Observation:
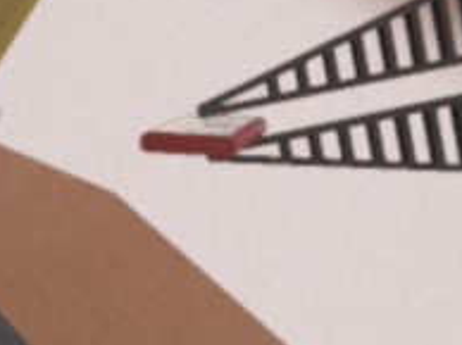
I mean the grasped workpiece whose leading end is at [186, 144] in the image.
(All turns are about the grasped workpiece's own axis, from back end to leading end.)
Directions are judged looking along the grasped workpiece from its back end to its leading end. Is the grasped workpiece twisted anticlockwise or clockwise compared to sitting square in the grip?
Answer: anticlockwise
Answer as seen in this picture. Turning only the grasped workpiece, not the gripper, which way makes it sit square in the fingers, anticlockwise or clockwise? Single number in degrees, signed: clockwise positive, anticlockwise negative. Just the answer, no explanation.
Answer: -14
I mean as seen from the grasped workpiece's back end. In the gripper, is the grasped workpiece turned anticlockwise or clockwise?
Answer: anticlockwise
